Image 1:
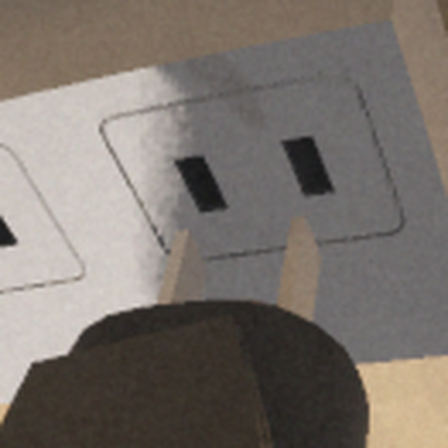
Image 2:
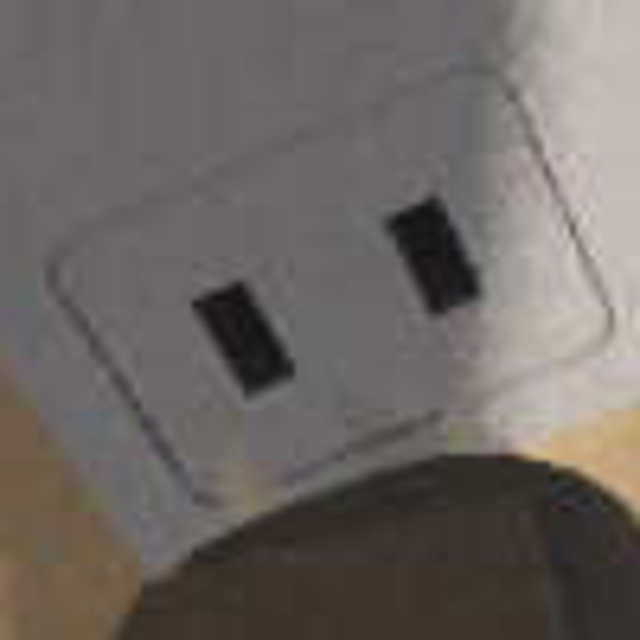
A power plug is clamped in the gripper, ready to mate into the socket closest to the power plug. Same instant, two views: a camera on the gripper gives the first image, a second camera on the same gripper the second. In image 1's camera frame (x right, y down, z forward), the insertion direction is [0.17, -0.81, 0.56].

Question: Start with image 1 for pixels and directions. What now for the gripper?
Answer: Twist the power plug 2.4° anticlockwise, as seen from its rear end. Shift the power plug 1 mm to the left. Then slide it straight in.
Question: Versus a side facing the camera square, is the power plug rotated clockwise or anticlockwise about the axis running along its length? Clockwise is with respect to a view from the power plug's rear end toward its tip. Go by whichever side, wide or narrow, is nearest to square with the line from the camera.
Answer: anticlockwise
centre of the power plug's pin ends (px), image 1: (248, 242)
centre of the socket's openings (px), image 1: (254, 175)
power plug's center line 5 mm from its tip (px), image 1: (242, 276)
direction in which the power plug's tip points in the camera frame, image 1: [0.17, -0.81, 0.56]
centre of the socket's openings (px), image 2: (339, 298)
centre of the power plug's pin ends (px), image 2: (349, 413)
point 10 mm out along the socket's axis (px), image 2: (363, 399)
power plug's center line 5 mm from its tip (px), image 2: (361, 469)
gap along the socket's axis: 11 mm
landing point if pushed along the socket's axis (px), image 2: (324, 304)
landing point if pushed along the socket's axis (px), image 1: (262, 174)
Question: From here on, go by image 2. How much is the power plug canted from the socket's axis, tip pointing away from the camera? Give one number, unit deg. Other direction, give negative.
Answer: 0.0
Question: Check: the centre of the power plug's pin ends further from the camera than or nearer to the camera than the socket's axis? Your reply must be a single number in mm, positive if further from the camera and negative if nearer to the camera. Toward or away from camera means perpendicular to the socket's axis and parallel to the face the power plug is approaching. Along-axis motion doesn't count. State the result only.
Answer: 0
